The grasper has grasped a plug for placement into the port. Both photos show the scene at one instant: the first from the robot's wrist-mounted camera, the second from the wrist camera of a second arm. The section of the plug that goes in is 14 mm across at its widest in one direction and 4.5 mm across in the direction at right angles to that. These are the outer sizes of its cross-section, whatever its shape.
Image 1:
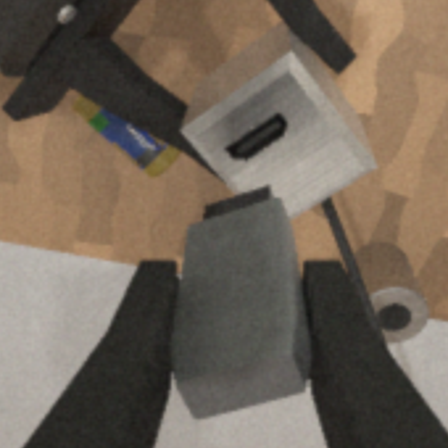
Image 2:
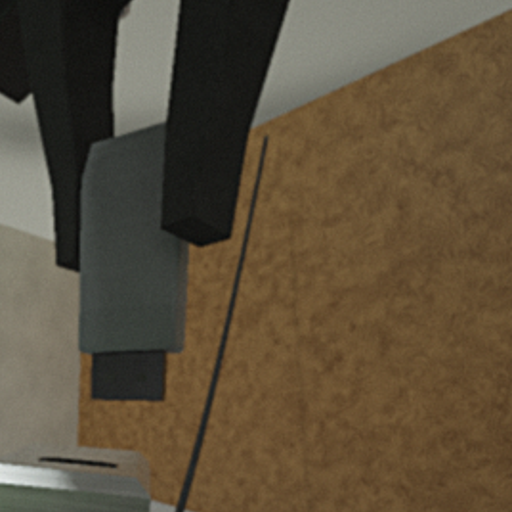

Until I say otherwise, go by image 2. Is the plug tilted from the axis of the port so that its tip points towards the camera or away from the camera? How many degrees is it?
towards, 2°

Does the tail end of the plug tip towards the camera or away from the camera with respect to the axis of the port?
away

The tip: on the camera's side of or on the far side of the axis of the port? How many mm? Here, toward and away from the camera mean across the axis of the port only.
far side, 4.4 mm

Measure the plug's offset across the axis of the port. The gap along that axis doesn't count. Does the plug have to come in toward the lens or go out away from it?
in

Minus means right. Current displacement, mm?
-8.6 mm

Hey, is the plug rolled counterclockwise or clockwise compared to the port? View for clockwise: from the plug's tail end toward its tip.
clockwise

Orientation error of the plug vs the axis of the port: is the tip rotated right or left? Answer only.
right
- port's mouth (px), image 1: (258, 139)
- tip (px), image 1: (240, 203)
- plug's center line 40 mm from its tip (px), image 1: (240, 352)
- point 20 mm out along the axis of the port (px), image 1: (256, 184)
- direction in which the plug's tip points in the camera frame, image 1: [0.00, -0.40, 0.92]
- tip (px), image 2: (128, 400)
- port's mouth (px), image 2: (78, 462)
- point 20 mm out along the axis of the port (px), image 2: (84, 352)
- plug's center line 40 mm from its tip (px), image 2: (136, 178)
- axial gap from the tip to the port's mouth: 11.8 mm
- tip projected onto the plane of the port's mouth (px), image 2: (123, 461)
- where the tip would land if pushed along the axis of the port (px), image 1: (242, 176)
